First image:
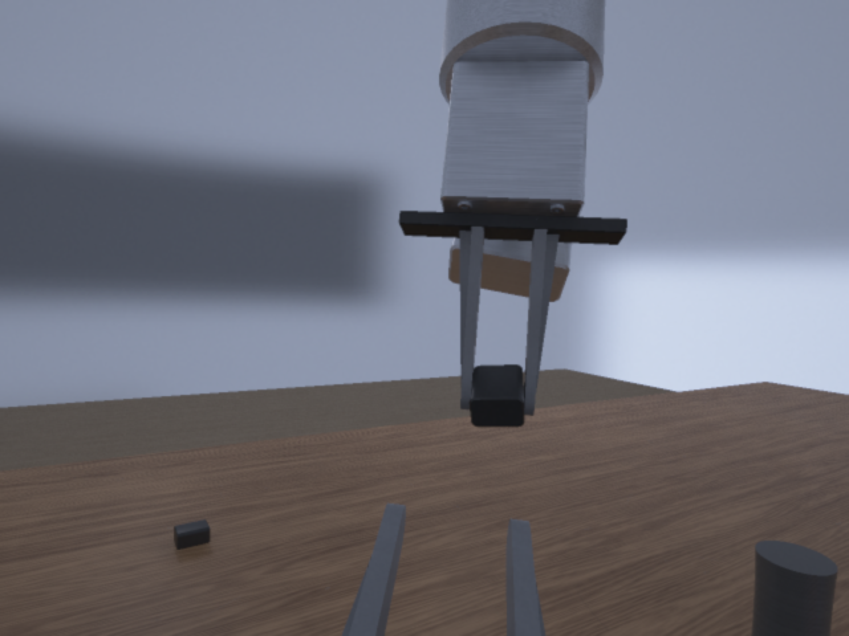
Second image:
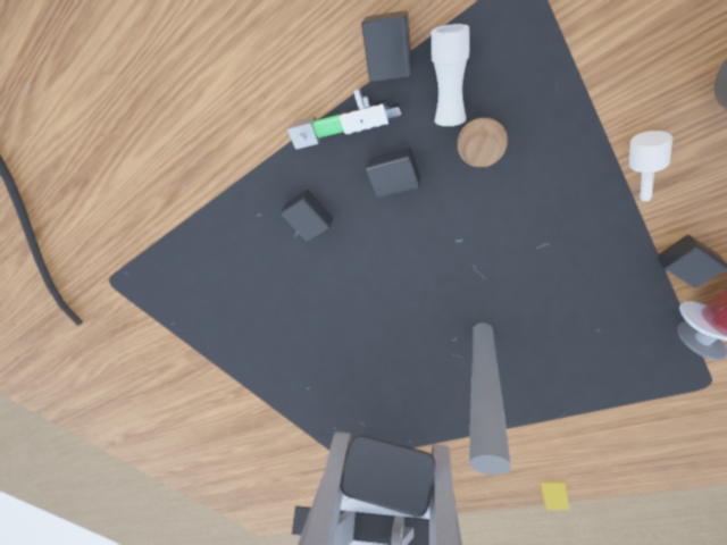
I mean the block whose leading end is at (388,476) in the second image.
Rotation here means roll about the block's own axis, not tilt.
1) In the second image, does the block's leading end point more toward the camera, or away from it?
away
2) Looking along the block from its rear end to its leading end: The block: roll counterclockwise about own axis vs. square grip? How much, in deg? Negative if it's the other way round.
-7
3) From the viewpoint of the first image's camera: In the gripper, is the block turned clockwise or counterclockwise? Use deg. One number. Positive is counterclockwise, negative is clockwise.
7
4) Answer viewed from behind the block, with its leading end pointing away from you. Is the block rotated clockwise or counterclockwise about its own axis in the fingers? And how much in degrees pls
7 degrees clockwise
